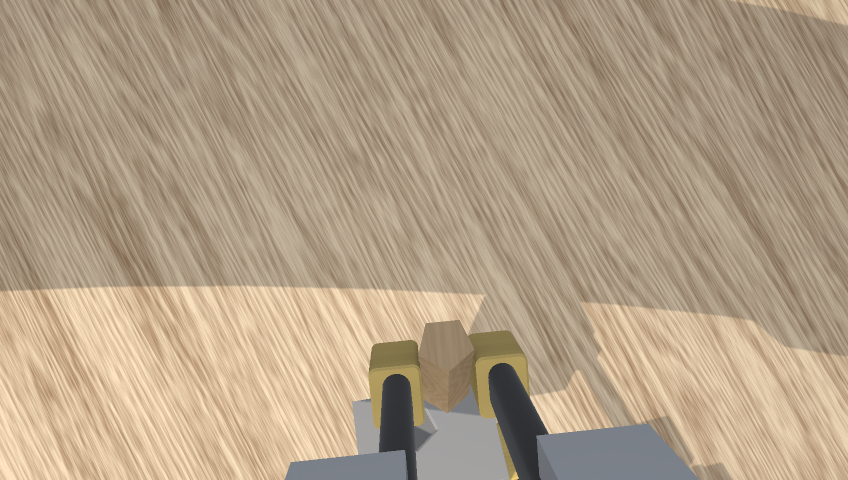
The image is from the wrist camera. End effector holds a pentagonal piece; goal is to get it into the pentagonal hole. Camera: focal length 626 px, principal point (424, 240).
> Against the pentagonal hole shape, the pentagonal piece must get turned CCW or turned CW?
CCW
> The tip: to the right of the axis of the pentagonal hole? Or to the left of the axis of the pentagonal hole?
right
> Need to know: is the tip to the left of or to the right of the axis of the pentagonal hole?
right
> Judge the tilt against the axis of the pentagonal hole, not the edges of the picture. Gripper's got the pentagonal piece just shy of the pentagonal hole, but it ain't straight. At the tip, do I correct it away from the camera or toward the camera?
Toward
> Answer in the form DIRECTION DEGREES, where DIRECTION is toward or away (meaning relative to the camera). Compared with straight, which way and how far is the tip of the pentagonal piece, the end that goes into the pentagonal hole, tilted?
away 2.3
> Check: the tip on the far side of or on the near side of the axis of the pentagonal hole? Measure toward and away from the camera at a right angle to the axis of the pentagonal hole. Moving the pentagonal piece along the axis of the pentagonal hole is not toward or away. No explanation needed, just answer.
far side
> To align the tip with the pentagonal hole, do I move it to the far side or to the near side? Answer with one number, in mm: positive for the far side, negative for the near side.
-1.0
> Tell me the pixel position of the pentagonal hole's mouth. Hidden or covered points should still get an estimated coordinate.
(413, 426)
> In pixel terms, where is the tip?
(444, 388)
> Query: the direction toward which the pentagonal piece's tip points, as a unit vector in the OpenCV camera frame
[0.02, 0.51, 0.86]
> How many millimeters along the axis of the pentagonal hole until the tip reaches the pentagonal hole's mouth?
26.8 mm
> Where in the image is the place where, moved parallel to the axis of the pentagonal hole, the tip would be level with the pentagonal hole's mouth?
(444, 420)
